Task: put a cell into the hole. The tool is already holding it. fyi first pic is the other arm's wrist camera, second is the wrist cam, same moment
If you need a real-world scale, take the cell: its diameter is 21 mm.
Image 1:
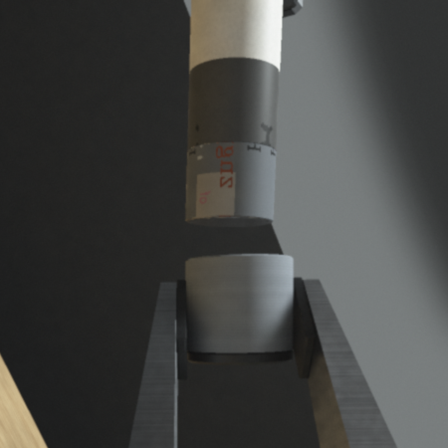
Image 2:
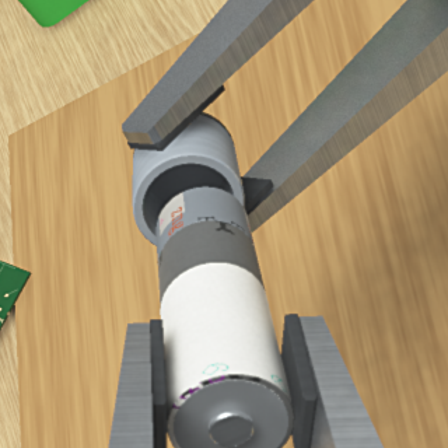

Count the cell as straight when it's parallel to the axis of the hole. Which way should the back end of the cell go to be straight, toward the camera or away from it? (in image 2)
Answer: Away from the camera, by 3°.

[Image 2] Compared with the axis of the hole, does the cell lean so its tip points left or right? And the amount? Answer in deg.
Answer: left, 1°

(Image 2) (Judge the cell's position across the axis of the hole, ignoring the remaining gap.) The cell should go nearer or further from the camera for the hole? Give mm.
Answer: Nearer, 1.6 mm.

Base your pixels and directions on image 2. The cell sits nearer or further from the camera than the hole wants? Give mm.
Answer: Further, 1.6 mm.
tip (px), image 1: x=228, y=222
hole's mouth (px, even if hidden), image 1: x=238, y=259
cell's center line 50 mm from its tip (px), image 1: x=236, y=2
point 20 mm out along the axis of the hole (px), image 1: x=238, y=175
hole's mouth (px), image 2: x=188, y=206
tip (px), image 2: x=202, y=229
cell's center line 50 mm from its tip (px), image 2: x=220, y=356
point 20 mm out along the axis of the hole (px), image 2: x=192, y=251
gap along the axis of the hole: 8.6 mm
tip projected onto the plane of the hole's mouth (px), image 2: x=199, y=211
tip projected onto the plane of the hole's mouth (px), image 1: x=229, y=258

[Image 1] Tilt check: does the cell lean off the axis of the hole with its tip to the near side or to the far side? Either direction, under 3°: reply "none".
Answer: none

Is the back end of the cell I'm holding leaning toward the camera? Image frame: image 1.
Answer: Yes.

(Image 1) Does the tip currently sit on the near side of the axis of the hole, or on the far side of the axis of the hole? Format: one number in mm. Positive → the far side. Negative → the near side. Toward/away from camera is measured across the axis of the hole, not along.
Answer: -1.9
